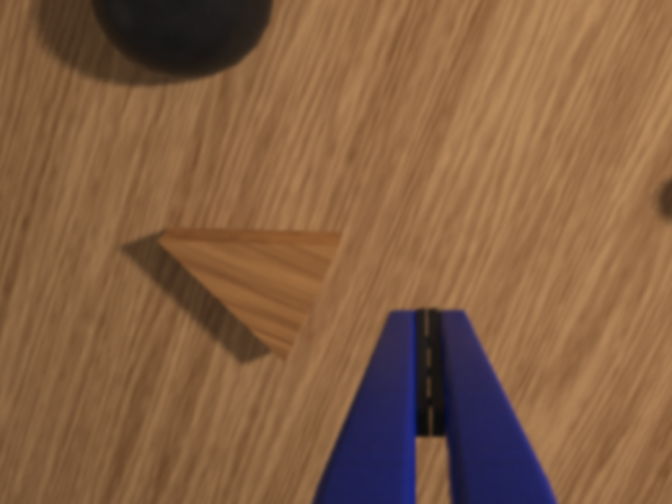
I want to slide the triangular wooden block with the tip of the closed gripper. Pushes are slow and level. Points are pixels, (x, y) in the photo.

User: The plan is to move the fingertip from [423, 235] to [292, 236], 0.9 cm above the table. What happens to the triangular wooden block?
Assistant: It slides, and turns counterclockwise by about 25° (seen from above).

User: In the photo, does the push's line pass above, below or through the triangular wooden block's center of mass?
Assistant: Above it

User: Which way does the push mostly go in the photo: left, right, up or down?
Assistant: left
